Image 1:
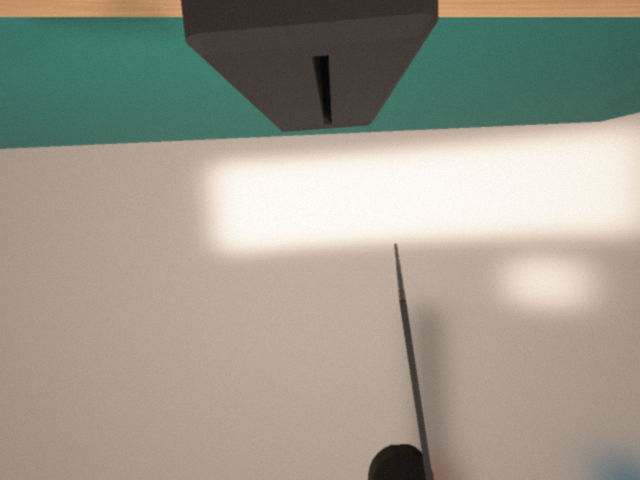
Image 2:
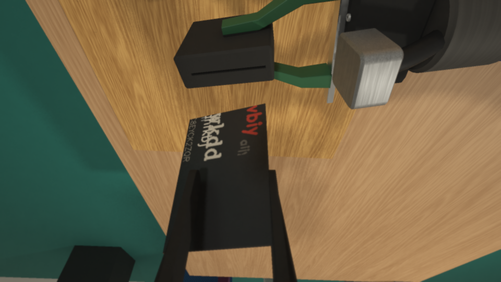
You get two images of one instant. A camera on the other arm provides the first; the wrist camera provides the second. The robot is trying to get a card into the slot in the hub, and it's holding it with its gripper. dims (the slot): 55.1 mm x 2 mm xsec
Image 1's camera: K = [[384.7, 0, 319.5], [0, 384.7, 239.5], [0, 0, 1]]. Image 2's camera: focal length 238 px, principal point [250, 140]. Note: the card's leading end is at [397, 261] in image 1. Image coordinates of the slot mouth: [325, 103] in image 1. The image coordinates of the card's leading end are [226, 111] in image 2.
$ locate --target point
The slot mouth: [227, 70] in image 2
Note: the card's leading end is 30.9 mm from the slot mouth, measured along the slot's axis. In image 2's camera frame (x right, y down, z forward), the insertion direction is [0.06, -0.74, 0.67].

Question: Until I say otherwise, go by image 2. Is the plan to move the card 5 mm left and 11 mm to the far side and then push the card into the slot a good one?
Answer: No. That move goes the wrong way. Swing the card's tail end 5 deg left and 4 deg to the near side, pivoting on its tip. Roll it 8 deg clockwise, as seen from its tail end. Move the card 5 mm left and 11 mm to the near side. Then push it straight in.
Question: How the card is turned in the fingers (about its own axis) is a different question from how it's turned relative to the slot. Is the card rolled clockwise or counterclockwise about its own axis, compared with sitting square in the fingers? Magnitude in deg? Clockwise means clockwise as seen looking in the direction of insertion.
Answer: counterclockwise, 17 deg
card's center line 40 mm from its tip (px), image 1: [426, 451]
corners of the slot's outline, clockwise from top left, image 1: [311, 57], [328, 56], [332, 123], [324, 124]
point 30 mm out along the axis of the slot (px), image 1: [335, 260]
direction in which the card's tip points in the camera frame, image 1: [-0.17, -0.98, -0.10]
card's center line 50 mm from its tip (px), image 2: [220, 178]
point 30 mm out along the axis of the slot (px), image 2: [221, 96]
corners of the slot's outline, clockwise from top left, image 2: [191, 73], [265, 65], [265, 68], [192, 75]
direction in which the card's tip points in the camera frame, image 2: [0.00, -0.80, 0.60]
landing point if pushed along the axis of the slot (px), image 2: [231, 84]
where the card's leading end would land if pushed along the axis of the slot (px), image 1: [391, 97]
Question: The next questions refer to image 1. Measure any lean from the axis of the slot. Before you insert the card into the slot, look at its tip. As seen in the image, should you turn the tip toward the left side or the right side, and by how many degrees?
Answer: The right side, 6 degrees
